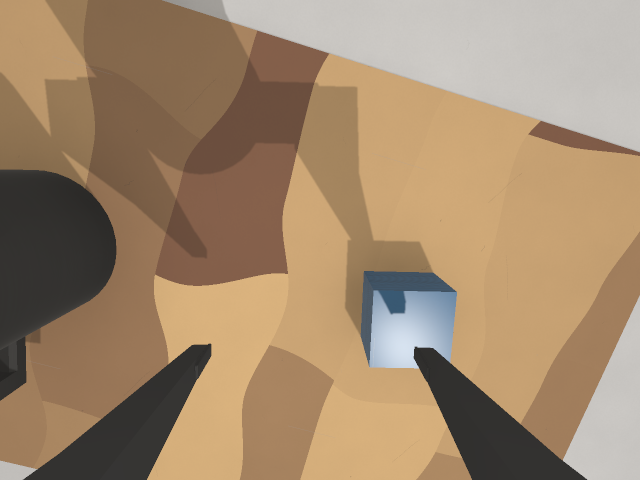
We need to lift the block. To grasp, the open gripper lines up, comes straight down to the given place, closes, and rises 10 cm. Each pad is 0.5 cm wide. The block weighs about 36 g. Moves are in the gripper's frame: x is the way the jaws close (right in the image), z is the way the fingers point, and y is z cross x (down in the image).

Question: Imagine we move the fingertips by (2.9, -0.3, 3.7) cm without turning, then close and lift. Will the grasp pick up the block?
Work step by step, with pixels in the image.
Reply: Open fingertips: (293, 308) and (452, 310)
Their height above the table: 1.3 cm
Way in: clear.
The fingers overlap it by 1.8 cm from their tips.
Width at the pads: 3.5 cm
Once gripped, the pads press on it head-on.
Weight: about 36 g
Center of mass: (403, 316), 0.3 cm horizontally from the middle of where it's gripped
The pads can hold that.
Answer: Yes

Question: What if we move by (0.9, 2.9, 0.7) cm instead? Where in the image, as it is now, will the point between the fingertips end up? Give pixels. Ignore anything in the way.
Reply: (333, 409)

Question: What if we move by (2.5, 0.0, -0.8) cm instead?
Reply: (383, 361)
